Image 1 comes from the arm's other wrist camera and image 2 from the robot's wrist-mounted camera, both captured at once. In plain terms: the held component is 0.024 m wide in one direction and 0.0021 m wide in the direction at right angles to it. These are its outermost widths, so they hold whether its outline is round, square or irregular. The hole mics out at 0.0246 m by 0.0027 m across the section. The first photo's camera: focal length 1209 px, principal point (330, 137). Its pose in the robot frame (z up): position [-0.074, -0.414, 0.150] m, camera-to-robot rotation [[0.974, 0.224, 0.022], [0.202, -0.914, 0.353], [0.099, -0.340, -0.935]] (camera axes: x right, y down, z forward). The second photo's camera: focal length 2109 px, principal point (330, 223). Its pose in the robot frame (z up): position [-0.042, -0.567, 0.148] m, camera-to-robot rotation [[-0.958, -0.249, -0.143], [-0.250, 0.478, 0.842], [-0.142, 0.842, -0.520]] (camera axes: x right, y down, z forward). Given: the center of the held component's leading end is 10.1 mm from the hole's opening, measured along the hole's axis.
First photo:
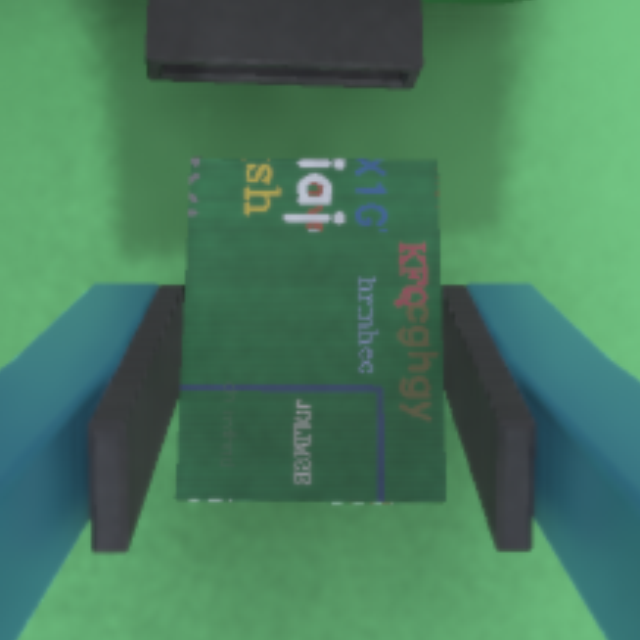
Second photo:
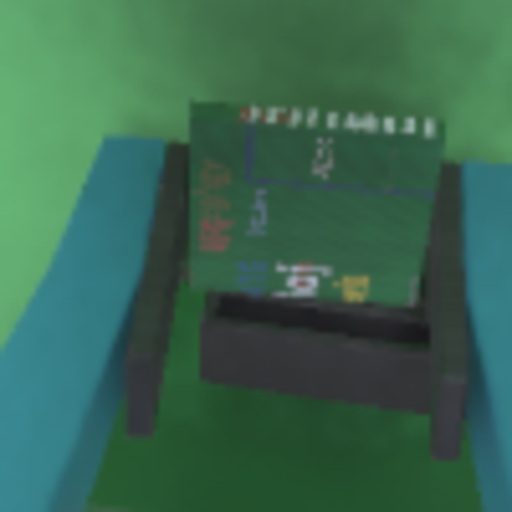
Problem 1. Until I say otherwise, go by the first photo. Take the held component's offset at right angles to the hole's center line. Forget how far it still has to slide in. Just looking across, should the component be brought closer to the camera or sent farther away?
farther away
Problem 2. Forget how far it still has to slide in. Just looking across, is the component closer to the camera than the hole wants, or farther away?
closer
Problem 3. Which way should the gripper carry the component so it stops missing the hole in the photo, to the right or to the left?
It should carry it to the left.
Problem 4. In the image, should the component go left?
Yes
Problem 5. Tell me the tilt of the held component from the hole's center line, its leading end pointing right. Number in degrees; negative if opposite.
0.5
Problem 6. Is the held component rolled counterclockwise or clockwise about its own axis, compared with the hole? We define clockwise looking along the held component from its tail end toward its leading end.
Counterclockwise
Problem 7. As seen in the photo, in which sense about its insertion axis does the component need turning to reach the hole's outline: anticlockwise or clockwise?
clockwise
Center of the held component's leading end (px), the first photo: (314, 161)
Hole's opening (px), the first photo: (283, 75)
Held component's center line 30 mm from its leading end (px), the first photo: (311, 478)
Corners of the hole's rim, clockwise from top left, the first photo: (162, 65), (404, 74), (400, 84), (163, 76)
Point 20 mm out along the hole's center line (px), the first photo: (282, 265)
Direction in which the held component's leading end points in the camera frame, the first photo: [0.00, -0.94, 0.33]
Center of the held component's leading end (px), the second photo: (302, 289)
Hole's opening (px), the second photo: (329, 319)
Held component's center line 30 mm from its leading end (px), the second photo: (316, 130)
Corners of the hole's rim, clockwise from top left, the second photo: (221, 292), (440, 324), (437, 346), (217, 313)
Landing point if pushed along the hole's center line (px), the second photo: (299, 334)
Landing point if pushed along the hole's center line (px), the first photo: (314, 66)
